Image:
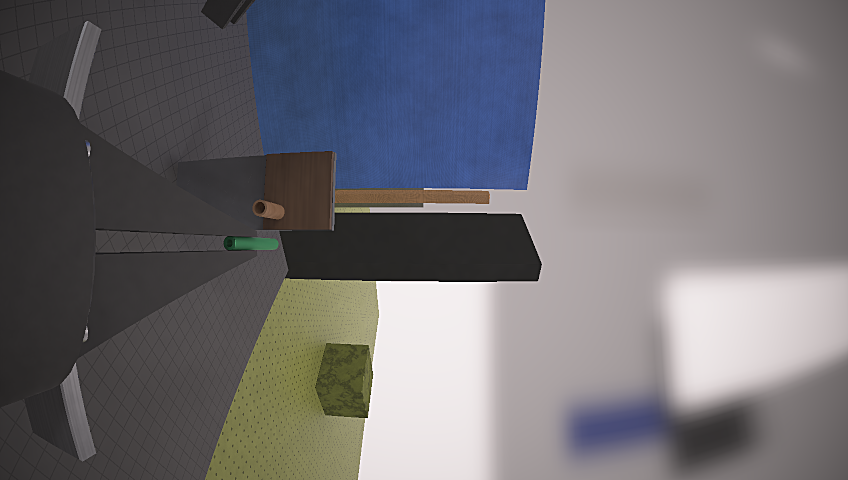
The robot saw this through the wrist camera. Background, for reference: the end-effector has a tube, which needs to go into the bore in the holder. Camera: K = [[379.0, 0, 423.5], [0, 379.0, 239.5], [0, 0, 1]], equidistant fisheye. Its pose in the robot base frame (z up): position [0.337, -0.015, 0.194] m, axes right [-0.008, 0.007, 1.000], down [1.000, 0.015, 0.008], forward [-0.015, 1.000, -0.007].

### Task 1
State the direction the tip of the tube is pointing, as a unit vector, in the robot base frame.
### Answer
[0.00, 1.00, -0.02]
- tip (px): (273, 244)
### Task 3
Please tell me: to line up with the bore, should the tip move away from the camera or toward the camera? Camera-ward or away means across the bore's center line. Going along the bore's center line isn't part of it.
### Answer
away
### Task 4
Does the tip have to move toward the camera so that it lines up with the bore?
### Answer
no
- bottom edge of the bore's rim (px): (258, 213)
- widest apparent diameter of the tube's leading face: 11 px
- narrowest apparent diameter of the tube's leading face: 10 px
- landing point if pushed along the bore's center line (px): (280, 244)
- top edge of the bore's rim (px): (260, 201)
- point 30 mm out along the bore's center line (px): (236, 202)
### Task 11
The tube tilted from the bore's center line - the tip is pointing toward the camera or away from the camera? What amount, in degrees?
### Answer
away, 1°
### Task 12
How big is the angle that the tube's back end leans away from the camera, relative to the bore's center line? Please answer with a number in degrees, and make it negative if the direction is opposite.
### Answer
-1
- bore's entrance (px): (259, 207)
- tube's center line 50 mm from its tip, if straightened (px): (230, 243)
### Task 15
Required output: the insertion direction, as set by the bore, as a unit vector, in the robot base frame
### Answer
[0.00, 1.00, 0.00]
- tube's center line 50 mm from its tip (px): (232, 243)
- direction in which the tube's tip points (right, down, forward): [-0.01, 0.02, 1.00]
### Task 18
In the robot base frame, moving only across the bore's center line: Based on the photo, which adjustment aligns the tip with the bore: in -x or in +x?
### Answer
-x
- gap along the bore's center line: 11.4 mm
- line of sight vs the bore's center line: 26°
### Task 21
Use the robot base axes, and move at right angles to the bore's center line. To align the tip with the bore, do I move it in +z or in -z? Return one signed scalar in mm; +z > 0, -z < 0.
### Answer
-14.8
